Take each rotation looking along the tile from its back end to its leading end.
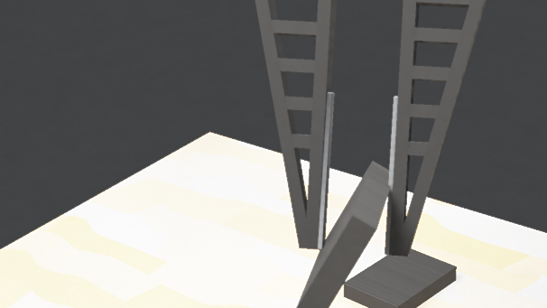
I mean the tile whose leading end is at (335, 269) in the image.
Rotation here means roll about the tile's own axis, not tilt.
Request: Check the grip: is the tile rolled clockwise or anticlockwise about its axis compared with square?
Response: anticlockwise
